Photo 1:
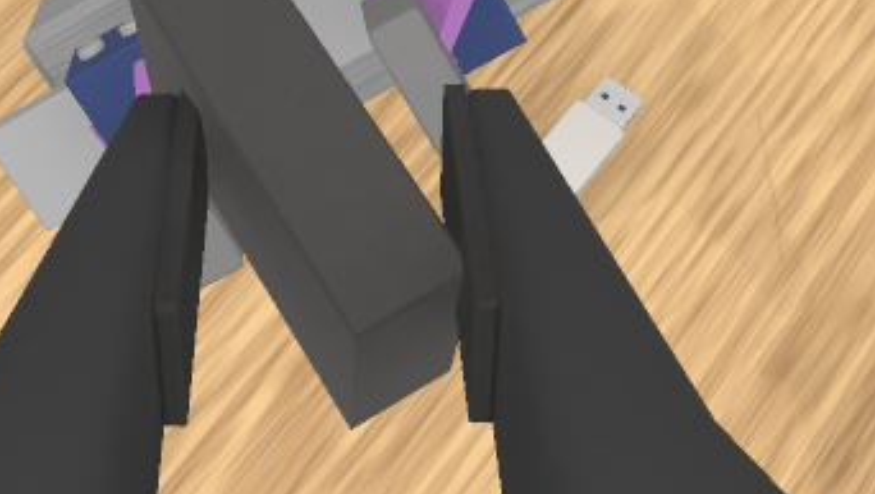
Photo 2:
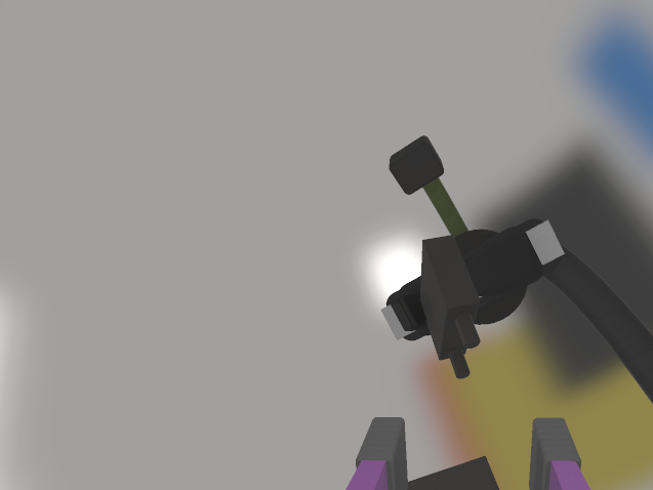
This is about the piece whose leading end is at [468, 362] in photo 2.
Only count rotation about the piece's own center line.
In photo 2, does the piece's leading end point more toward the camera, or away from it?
Toward
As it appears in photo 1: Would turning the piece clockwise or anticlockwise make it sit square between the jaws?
Clockwise
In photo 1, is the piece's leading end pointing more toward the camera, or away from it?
Away
